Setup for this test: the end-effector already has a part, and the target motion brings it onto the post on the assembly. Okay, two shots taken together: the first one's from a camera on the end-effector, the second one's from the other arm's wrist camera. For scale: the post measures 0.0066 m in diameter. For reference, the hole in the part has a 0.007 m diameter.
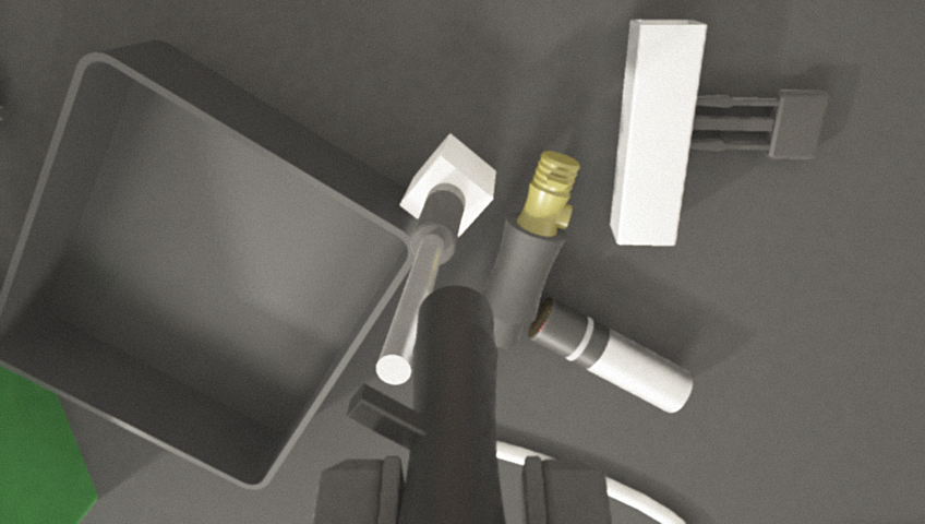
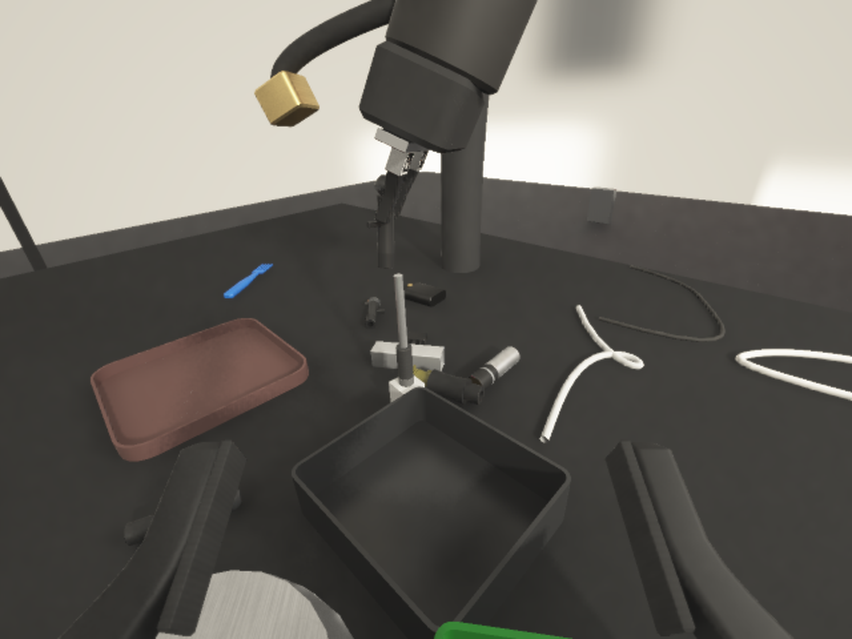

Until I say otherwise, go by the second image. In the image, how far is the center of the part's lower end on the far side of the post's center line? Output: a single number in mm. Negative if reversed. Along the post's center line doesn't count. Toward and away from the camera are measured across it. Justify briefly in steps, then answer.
The second image: leading end at [385, 266], post at [398, 275]
The first image: leading end at [455, 316], post at [393, 369]
Let g be the gap along the axis, d the offset away from the second image's camera, and s the offset to the right in the second image
s ≈ -8.7 mm
In the second image it looks 7.8 mm out along the axis: 0.93 g + 0.37 d + 0.01 s = 7.8
In the first image it looks 7.7 mm across the axis (right is positive): 0.81 d + 0.58 s = 7.7
Solving: g = 2.2 mm, d = 15.7 mm
Answer: 15.7

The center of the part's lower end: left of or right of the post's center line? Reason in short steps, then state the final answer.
Leading end at [385, 266], post at [398, 275]
Gap along the axis ≈ 2.1 mm
Pushed straight on, it lands at [385, 268]
Its miss has a component of 11.7 px left
Scale that way ≈ 1.34 px/mm
Offset = 11.7 / 1.34 = 8.7 mm
Answer: left

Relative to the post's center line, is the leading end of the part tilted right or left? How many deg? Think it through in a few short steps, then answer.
Leading end at [385, 266]
30 mm back along its center line: [385, 226]
If it were straight, that would be at [382, 227]
The difference has a component of 4.0 px right
At about 1.38 px/mm, that's 4.0 / 1.38 = 2.9 mm
Its rear end leans asin(2.9 / 30) = 6° that way, so its leading end points left
Answer: left, 6 degrees

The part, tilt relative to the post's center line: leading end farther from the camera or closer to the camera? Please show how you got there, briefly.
If it were straight, the part would be seen about 70° from end-on
It's seen about 73° from end-on
Its rear end leans 73 - 70 = 3° farther from the camera, so its leading end points closer to the camera
Answer: closer
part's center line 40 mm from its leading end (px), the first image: [452, 497]
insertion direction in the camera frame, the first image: [0.08, -0.41, 0.91]
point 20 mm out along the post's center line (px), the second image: [396, 249]
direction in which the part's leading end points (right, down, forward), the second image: [-0.05, 0.91, 0.42]
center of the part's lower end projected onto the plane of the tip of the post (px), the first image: [456, 311]

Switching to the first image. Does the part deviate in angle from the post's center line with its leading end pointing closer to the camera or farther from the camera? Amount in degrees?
closer, 3 degrees

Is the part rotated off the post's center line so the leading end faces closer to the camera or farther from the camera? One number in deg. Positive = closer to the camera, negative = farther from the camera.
3
